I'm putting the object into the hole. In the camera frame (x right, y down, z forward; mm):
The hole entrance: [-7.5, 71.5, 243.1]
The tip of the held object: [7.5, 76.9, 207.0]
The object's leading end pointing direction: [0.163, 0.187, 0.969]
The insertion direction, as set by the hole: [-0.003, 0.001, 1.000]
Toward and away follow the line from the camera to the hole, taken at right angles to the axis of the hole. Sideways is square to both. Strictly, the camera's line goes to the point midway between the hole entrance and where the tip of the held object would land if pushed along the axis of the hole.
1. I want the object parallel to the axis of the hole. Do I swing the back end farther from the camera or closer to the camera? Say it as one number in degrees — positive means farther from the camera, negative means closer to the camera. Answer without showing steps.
10.9
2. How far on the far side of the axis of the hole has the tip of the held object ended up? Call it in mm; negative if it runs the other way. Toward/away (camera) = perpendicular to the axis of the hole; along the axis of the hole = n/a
5.7
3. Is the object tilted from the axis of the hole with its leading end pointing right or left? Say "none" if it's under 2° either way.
Right
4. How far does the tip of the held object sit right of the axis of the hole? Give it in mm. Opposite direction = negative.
14.9
